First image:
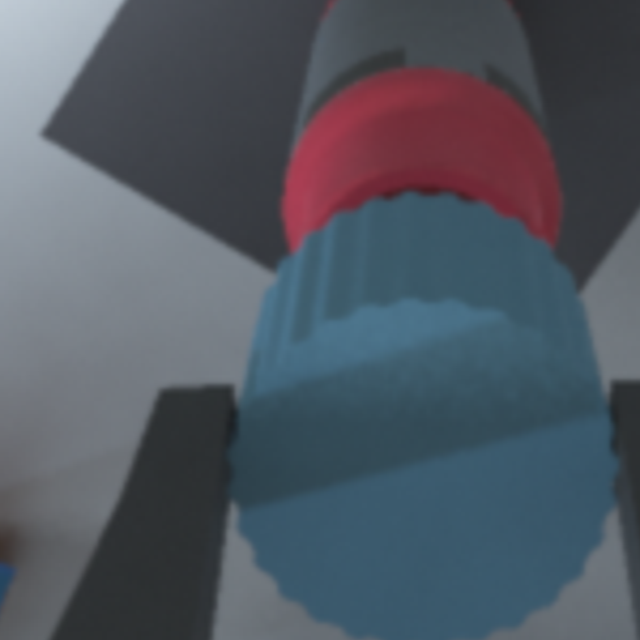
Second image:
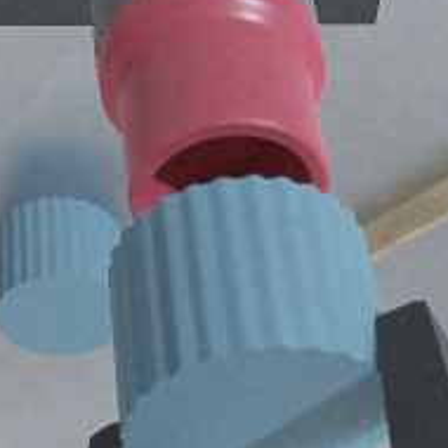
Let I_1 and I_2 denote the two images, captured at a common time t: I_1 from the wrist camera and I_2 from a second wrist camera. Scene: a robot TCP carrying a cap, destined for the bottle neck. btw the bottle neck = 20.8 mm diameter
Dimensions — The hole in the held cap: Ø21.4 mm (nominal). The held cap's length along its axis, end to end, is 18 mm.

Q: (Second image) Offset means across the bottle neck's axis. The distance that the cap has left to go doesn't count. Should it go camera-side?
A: No.

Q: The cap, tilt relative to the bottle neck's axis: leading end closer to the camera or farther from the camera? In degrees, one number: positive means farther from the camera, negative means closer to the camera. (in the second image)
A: 0
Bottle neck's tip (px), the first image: (423, 285)
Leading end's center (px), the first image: (422, 350)
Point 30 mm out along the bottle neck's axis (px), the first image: (425, 480)
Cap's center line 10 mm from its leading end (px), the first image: (422, 415)
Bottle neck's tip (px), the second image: (230, 196)
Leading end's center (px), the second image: (238, 267)
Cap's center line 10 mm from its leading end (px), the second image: (251, 351)
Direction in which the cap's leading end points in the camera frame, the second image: [-0.13, -0.86, 0.50]
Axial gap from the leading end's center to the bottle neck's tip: 9.9 mm
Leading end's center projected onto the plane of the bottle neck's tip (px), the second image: (227, 191)
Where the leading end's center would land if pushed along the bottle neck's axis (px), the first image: (421, 295)
